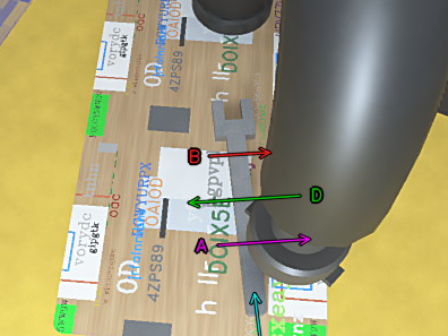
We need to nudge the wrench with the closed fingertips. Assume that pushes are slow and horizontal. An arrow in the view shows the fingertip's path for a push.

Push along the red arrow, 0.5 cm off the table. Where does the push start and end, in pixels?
From (209, 156) to (269, 152)

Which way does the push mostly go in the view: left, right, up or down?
right

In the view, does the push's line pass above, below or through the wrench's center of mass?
Above it

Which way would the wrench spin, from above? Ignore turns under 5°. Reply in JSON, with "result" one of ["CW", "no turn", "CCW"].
{"result": "CW"}
